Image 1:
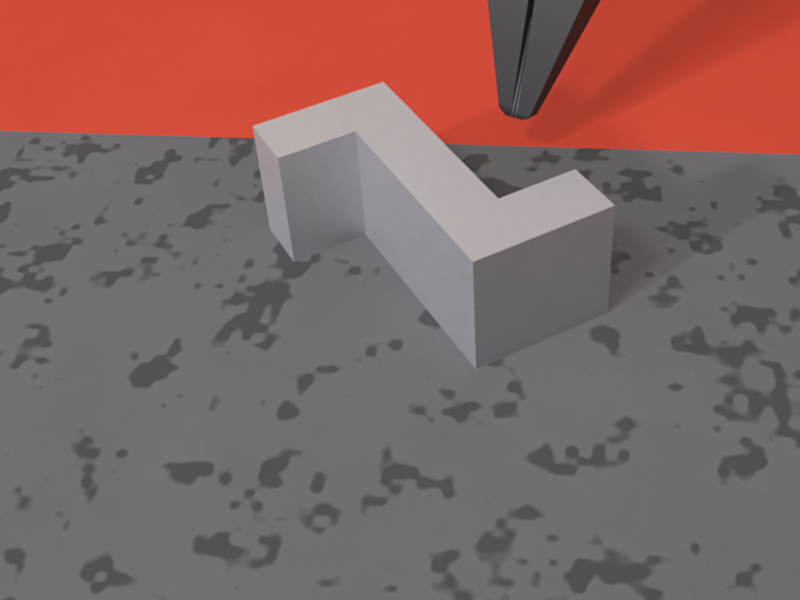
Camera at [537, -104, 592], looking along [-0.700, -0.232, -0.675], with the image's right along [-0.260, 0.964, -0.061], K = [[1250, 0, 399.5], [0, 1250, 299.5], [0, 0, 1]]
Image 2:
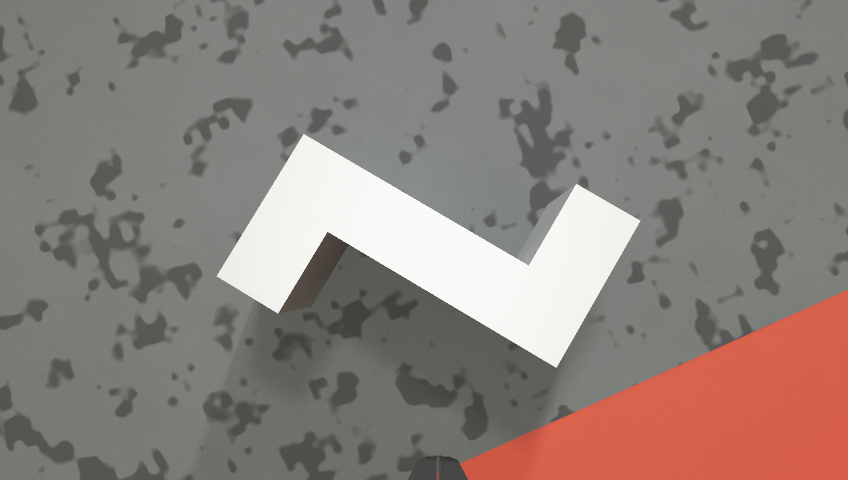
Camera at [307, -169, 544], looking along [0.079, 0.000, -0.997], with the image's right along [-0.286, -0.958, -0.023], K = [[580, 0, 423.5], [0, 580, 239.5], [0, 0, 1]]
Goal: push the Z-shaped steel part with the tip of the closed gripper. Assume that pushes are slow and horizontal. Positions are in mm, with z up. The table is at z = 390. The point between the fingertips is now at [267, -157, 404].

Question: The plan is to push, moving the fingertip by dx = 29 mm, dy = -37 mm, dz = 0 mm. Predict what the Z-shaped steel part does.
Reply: It slides, and turns counterclockwise by about 15° (seen from above).
